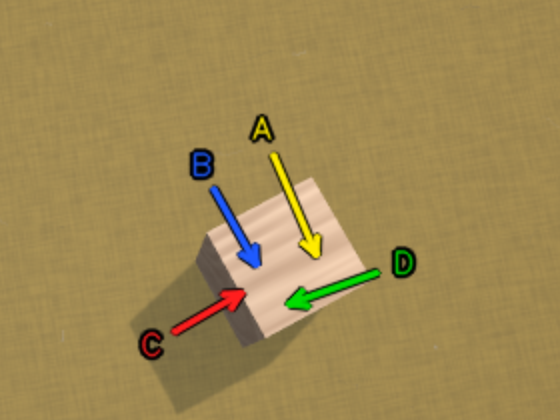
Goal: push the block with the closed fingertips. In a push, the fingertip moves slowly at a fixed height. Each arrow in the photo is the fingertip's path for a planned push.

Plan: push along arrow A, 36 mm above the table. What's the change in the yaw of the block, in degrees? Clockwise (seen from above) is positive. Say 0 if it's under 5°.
51
